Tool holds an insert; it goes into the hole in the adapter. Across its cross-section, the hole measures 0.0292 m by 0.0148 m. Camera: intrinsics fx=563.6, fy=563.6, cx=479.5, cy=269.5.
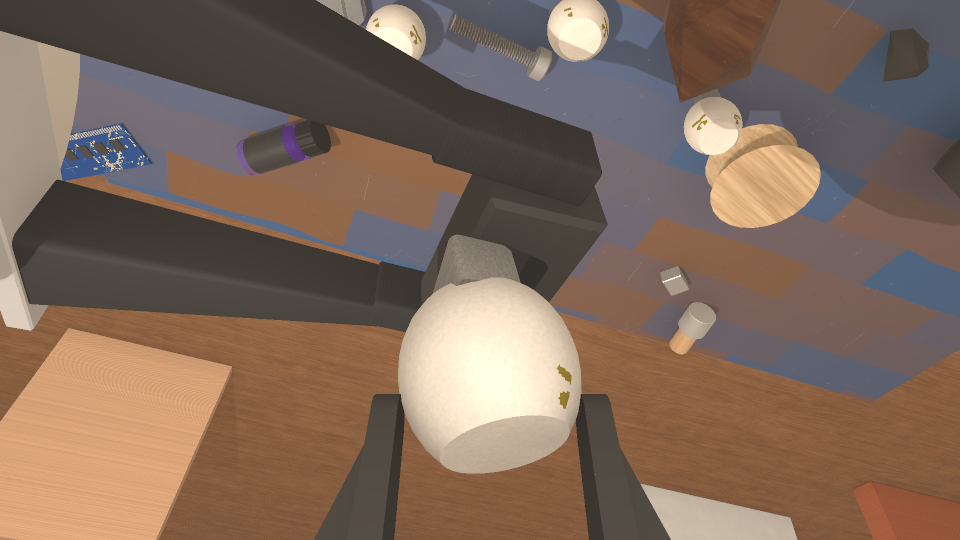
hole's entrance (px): [499, 291]
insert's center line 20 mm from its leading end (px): [485, 359]
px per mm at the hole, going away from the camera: 2.8
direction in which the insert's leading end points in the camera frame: [-0.19, -0.76, 0.62]
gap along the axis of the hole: 1.0 mm
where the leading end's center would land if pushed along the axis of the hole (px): [467, 275]
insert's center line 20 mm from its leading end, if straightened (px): [475, 358]
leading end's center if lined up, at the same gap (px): [500, 294]
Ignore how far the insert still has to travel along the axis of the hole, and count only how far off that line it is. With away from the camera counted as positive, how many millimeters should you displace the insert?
6.8 mm
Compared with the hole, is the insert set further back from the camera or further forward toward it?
Further forward
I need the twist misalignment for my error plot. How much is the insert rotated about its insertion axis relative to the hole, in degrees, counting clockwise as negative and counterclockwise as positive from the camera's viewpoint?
8°
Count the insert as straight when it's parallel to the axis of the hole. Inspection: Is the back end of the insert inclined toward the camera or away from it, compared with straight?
The back end is inclined 2° away from the camera.
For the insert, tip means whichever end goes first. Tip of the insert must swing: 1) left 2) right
2
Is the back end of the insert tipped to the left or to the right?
right
